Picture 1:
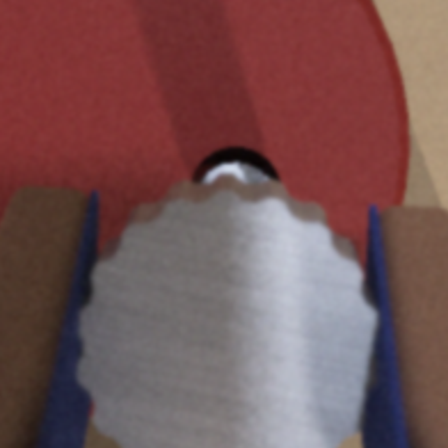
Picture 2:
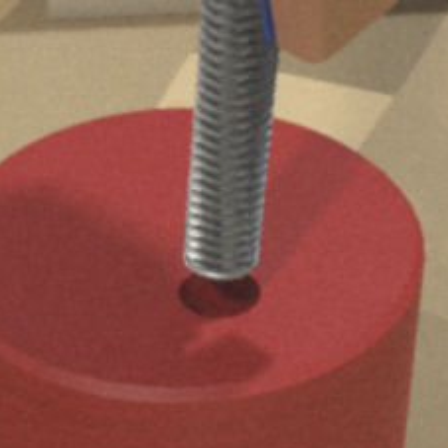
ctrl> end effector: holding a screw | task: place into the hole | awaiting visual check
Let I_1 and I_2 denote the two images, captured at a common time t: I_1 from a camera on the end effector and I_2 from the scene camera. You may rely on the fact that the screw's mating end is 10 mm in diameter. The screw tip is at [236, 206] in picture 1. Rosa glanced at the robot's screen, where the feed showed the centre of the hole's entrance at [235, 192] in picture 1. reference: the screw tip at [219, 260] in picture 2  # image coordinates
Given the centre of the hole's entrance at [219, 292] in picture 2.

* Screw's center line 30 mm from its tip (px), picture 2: [239, 45]
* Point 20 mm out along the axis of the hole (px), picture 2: [220, 164]
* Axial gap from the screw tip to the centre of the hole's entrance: 5 mm
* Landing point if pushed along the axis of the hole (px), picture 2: [219, 292]
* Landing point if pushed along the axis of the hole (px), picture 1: [236, 192]
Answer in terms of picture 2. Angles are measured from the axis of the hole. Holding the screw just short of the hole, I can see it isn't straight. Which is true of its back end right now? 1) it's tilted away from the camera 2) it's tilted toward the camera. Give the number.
1
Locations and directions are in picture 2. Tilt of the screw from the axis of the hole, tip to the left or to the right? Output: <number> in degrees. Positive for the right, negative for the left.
-4
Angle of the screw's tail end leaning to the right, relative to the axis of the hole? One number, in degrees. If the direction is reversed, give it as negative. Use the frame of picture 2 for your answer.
4
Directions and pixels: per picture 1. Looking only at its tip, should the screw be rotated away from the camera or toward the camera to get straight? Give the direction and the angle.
Toward the camera, 6°
